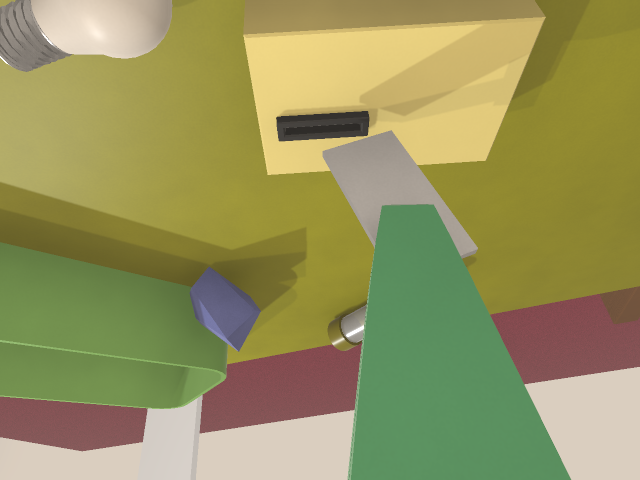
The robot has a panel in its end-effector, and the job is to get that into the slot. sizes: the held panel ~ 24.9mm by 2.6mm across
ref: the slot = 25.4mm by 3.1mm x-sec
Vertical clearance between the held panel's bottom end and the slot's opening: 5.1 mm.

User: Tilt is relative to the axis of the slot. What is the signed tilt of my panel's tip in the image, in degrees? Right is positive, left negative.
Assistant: -18°
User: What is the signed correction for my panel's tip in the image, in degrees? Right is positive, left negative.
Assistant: 18°
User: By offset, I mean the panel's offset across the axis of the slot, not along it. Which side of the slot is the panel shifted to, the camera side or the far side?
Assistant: The far side, 3.1 mm.
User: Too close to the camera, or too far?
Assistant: Too far.
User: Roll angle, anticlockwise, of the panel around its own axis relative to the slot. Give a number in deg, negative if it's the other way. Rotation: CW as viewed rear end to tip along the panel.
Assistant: 0
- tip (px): (357, 142)
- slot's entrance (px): (323, 130)
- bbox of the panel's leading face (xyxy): [322, 129, 391, 156]
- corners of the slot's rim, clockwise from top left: (284, 129), (361, 124), (360, 131), (285, 136)
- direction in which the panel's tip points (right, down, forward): [-0.38, -0.76, 0.53]
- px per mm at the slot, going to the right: 3.0
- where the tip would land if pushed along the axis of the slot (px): (355, 132)
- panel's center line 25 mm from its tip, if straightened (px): (366, 201)
